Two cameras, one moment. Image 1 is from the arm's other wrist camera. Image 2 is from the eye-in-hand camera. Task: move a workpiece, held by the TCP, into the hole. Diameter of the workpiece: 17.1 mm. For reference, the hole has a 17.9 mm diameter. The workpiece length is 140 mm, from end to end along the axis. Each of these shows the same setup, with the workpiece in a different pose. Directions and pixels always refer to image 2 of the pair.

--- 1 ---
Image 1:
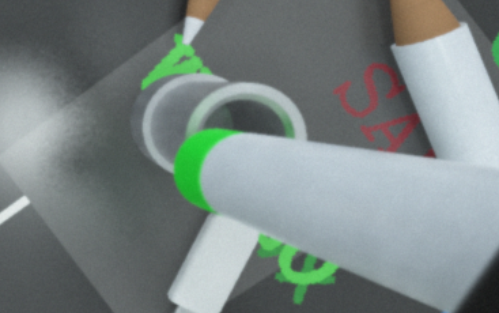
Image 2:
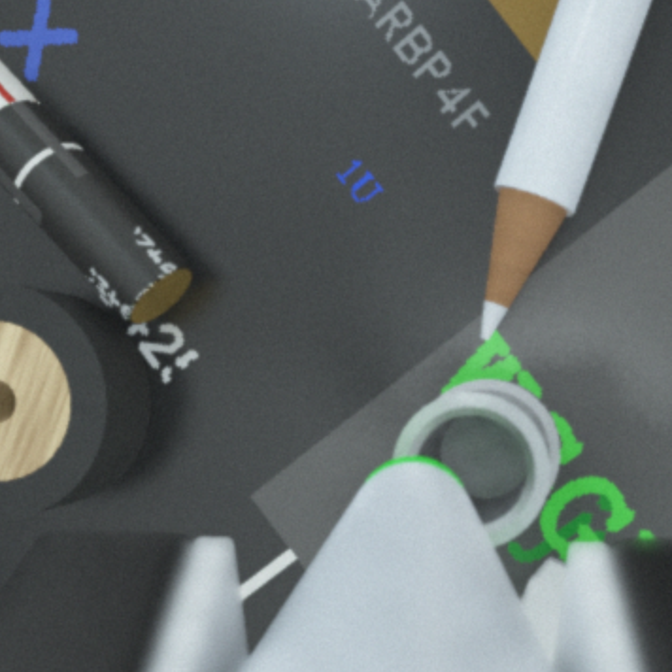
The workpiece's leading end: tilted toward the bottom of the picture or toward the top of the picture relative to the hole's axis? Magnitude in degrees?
1 degree down

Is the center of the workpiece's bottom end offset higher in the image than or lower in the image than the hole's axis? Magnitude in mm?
5.7 mm lower

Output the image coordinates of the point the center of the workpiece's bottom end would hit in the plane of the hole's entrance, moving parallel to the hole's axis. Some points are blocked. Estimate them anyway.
(418, 506)

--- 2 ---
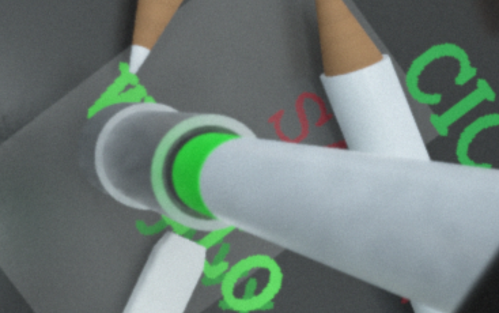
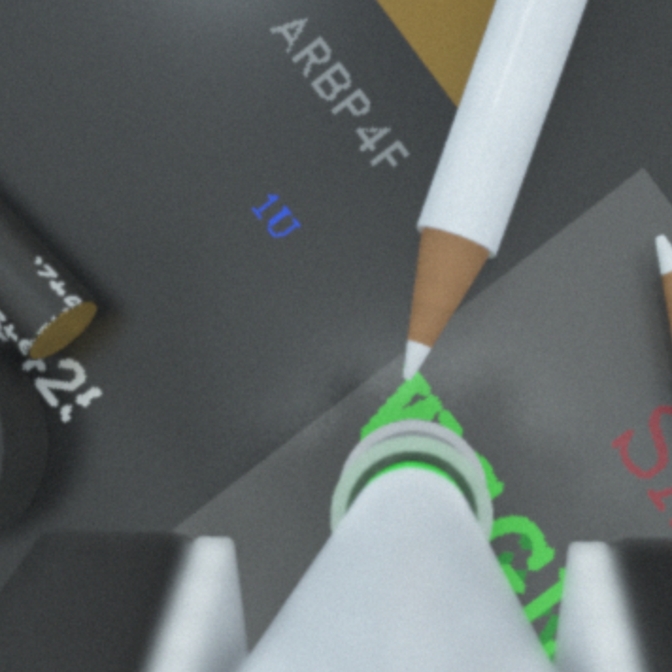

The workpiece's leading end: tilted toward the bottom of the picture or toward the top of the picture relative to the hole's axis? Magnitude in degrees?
0 degrees

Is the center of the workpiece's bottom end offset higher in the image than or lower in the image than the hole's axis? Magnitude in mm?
0.0 mm

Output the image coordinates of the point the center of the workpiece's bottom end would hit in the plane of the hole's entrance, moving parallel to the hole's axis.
(411, 517)

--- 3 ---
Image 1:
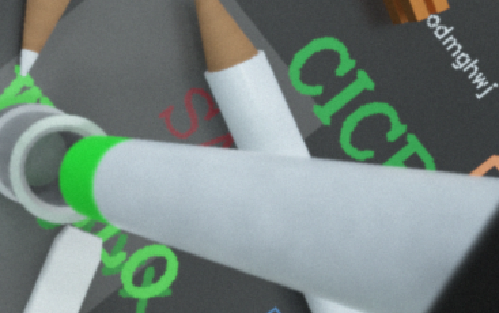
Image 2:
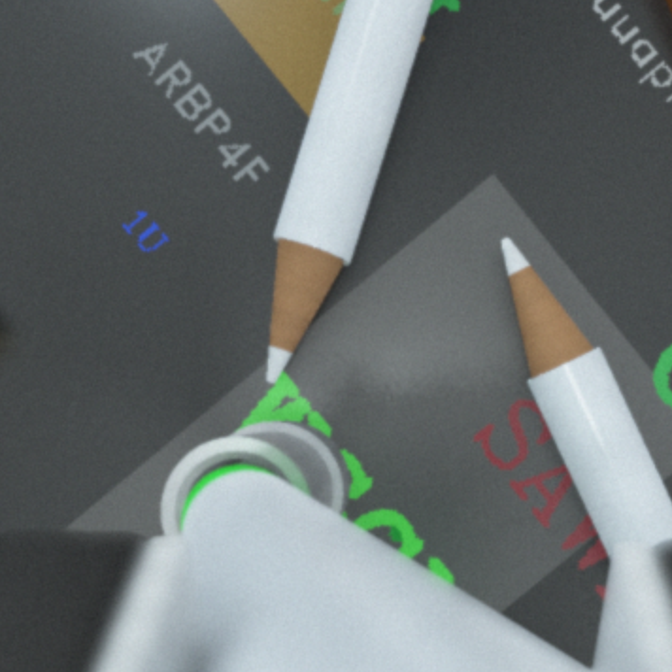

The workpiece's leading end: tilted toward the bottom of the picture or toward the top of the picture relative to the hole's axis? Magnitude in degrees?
0 degrees

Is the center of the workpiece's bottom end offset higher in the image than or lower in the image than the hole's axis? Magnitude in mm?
0.2 mm higher

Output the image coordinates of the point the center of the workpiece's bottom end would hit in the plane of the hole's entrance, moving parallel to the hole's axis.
(256, 511)

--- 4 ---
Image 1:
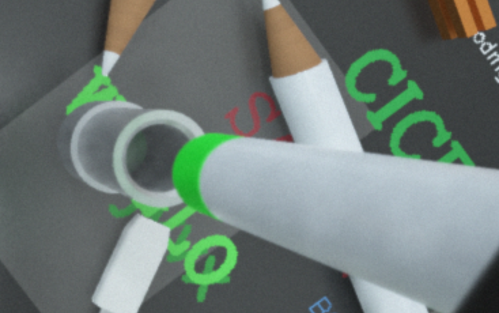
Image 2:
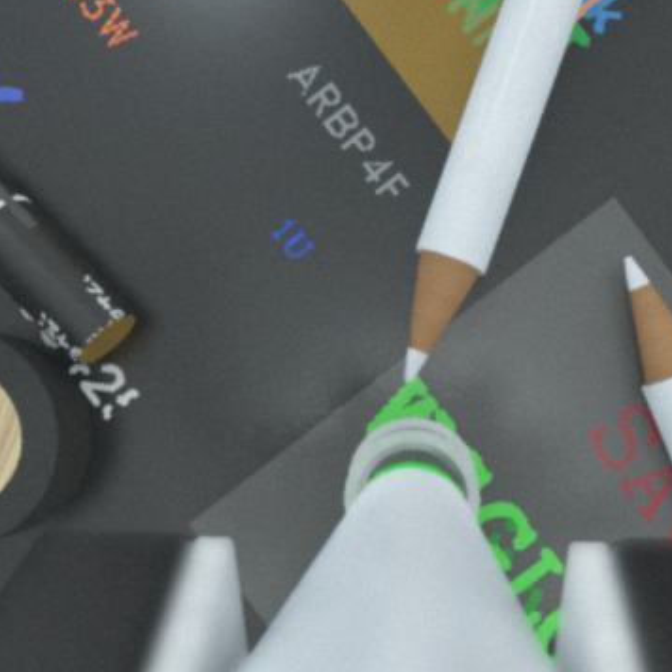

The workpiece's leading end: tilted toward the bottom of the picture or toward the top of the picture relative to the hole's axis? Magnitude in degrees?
0 degrees

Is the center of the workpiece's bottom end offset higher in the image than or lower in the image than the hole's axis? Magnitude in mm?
0.4 mm lower

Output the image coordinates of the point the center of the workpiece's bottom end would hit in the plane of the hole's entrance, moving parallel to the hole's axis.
(412, 499)
